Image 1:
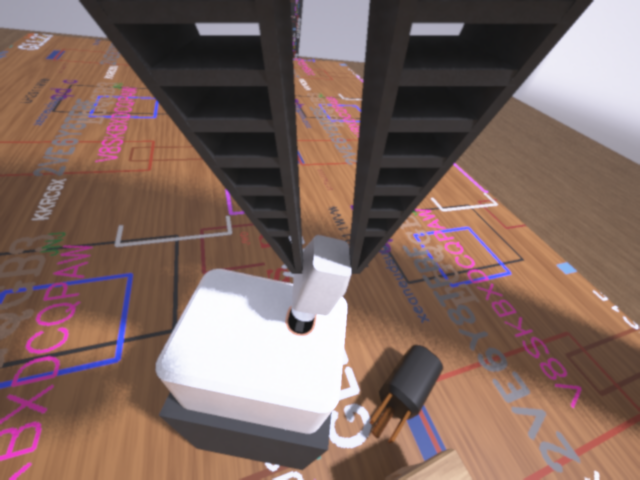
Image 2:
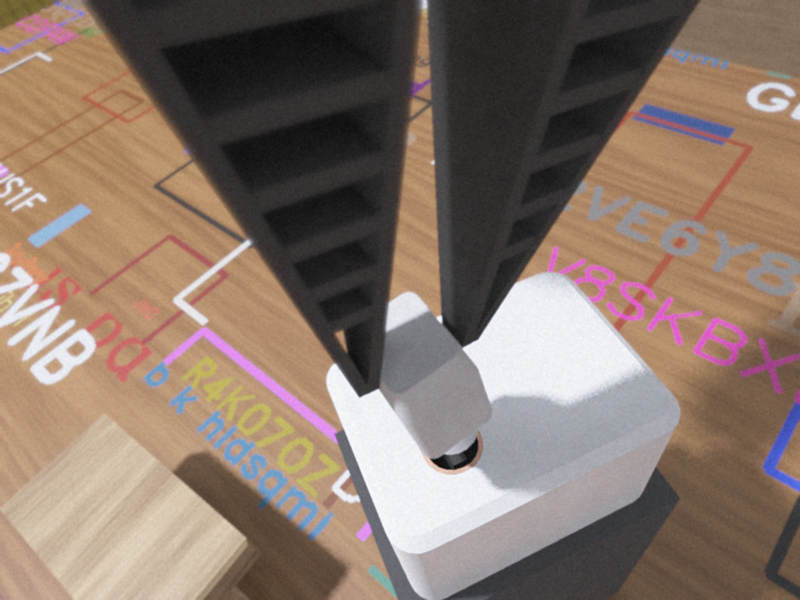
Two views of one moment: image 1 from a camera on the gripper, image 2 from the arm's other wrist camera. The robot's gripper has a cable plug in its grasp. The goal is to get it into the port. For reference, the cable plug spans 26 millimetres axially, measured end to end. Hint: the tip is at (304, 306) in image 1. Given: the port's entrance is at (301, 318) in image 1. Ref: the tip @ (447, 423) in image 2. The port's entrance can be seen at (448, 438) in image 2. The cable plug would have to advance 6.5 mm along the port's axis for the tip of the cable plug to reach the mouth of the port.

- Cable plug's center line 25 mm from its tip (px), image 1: (331, 255)
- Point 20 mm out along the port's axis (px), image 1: (309, 283)
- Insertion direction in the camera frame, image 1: [-0.16, 0.68, 0.71]
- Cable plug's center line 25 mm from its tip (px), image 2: (404, 342)
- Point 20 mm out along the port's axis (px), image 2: (438, 372)
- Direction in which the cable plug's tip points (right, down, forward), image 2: [0.27, 0.55, 0.79]
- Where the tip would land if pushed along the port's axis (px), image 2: (450, 442)
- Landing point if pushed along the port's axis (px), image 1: (301, 316)
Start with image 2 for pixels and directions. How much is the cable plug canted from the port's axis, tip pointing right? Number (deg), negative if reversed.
8
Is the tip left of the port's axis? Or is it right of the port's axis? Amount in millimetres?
Right, 0.2 mm
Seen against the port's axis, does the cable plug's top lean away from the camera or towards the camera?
Towards
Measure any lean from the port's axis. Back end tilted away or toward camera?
toward
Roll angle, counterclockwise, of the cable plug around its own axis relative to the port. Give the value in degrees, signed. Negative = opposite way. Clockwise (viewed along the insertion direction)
8
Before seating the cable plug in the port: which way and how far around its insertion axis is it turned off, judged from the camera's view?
counterclockwise 8°
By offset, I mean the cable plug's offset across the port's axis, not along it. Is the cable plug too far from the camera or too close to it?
Too close to the camera, by 0.7 mm.
